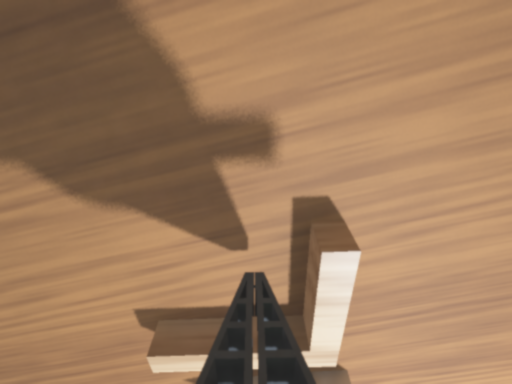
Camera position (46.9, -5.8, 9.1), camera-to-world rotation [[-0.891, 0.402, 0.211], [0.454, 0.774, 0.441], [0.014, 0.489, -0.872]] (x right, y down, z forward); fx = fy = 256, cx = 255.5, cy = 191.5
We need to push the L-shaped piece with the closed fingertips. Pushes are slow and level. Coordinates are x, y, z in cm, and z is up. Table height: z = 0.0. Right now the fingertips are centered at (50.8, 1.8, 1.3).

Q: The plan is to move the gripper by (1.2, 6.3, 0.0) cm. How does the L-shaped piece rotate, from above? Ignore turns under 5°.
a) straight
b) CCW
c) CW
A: a
